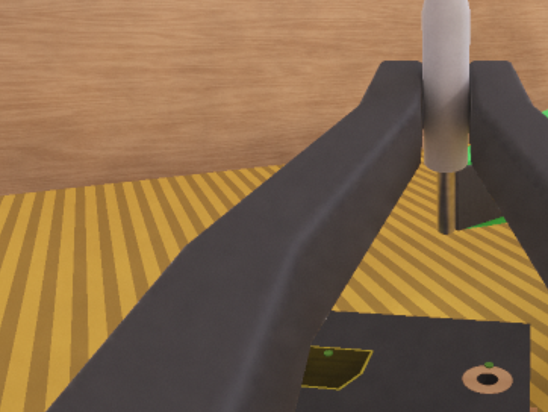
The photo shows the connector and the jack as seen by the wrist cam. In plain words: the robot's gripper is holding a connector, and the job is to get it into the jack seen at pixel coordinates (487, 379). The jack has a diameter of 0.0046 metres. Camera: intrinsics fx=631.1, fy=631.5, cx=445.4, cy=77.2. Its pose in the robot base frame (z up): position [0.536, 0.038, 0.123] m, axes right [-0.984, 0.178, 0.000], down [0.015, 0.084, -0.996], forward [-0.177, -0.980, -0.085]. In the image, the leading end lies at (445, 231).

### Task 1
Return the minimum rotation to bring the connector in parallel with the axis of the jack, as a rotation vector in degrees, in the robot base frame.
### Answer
[17, -3, 0]
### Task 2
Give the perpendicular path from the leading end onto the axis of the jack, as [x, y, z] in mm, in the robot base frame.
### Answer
[-6.5, 13.2, 0.0]
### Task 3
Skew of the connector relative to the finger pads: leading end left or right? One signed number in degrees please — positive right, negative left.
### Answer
0
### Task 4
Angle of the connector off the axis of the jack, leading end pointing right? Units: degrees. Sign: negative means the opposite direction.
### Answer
-1
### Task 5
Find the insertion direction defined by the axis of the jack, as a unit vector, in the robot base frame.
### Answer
[0.00, 0.00, -1.00]
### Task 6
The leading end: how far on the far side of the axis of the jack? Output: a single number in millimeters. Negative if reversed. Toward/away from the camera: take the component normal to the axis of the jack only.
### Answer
11.5
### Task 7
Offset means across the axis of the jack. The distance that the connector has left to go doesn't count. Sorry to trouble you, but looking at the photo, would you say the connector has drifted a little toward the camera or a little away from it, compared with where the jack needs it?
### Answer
away
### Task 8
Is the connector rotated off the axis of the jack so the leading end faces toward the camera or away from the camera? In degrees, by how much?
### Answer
Away, 18 deg
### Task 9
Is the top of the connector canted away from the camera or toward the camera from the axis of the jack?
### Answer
Toward
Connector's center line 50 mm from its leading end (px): (445, 17)
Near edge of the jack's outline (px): (487, 385)
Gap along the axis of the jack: 27.8 mm
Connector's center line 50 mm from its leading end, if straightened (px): (446, 7)
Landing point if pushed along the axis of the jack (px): (445, 350)
